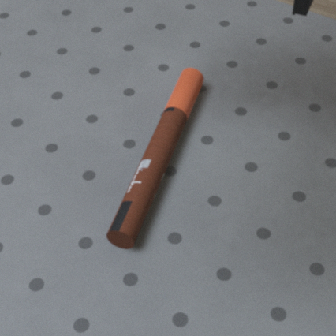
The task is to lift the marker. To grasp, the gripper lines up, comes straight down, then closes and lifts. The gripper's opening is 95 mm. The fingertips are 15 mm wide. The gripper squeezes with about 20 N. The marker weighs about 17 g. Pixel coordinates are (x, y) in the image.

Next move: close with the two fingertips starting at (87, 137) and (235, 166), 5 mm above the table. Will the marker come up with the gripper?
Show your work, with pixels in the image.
Way in: clear.
The fingers overlap it by 11 mm from their tips.
Width at the pads: 15 mm
Once gripped, the pads press on it head-on.
Weight: about 17 g
Center of mass: (160, 148), 0 mm horizontally from the middle of where it's gripped
The pads can hold that.
Answer: Yes.
